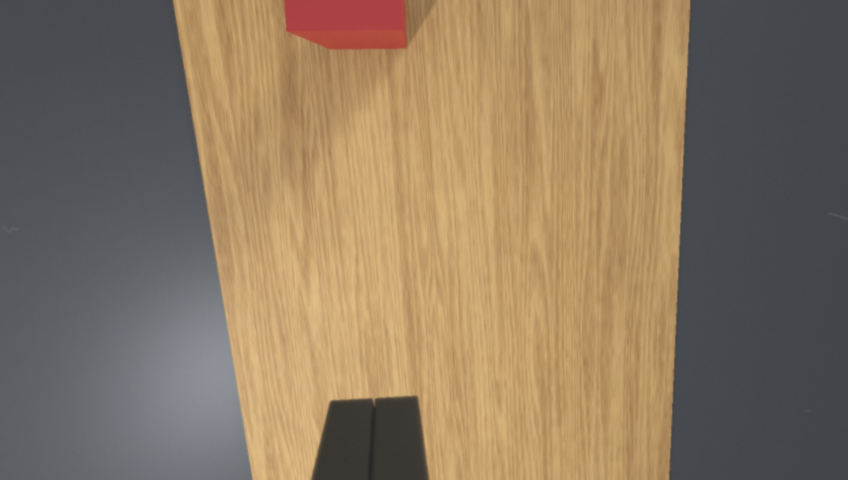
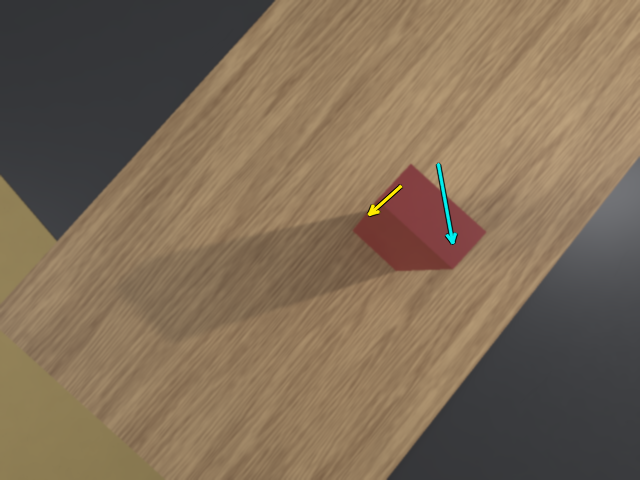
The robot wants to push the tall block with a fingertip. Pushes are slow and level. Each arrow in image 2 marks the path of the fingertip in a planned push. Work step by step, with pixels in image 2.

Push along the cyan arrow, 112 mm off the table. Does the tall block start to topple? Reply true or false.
Center of mass: [401, 231]
Path: [438, 164] to [452, 242]
The push is 112 mm up, and the edge of the base is 13 mm past the center of mass.
Tipping takes table friction over about 0.1, and most tables have more.
Answer: true
